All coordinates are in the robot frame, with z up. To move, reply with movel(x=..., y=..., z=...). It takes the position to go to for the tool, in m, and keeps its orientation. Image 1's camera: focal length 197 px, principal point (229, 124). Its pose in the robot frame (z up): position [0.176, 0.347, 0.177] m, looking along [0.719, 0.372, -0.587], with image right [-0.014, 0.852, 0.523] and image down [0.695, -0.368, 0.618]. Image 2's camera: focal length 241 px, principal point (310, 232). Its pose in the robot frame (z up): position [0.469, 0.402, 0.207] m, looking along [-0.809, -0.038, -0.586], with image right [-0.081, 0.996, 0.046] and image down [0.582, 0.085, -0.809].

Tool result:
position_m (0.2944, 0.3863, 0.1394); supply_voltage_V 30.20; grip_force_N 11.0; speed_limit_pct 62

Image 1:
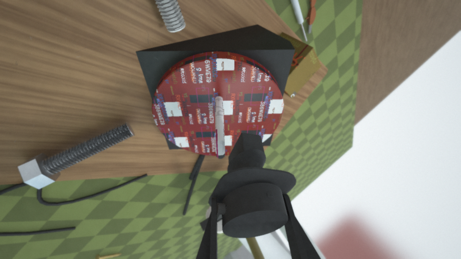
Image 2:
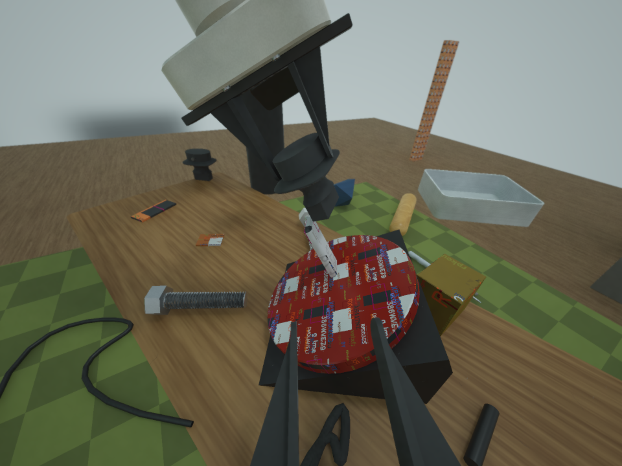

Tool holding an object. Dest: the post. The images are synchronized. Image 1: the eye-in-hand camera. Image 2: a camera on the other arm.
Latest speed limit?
62%

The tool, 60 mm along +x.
movel(x=0.3544, y=0.3863, z=0.1394)
